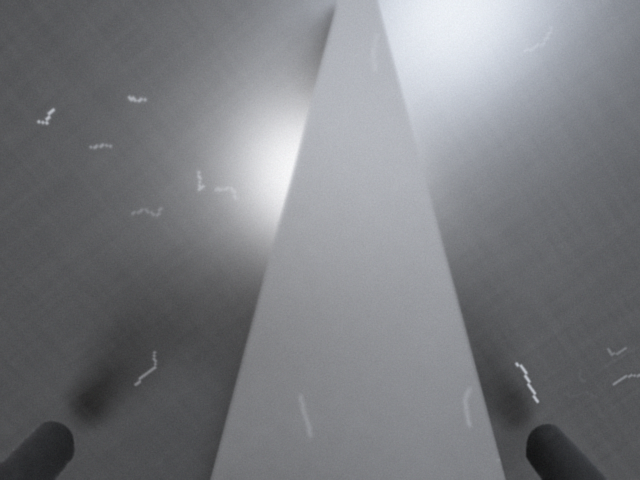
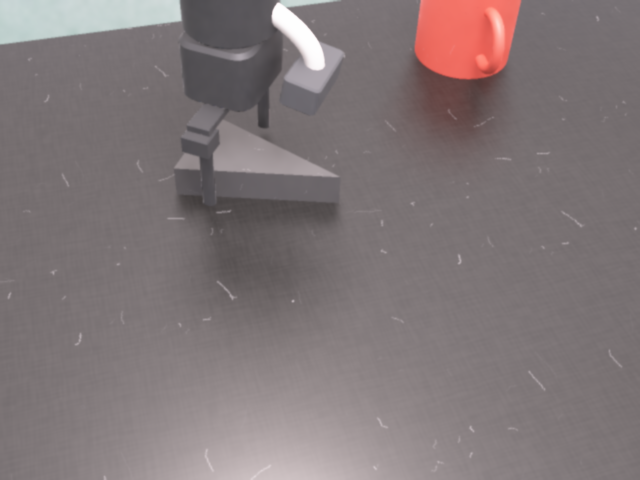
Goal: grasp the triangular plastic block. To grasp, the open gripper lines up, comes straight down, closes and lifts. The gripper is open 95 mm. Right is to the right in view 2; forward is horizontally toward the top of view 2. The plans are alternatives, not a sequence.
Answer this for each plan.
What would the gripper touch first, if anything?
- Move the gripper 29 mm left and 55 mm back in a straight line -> The triangular plastic block
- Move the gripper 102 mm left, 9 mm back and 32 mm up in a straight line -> Nothing
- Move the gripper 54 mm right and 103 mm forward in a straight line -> The triangular plastic block
